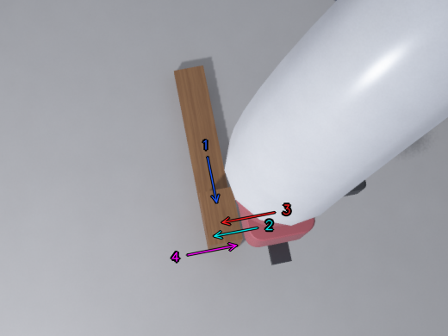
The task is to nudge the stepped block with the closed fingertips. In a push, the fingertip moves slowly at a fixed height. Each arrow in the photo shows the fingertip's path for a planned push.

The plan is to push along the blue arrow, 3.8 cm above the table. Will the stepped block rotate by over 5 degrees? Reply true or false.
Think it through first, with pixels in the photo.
The push goes from [207, 157] to [216, 202].
In the photo, it goes mostly down.
The center of mass is at [213, 190].
The push's line passes through the center of mass.
Pushing down, through the center of mass, slides it with almost no turn.
Answer: false
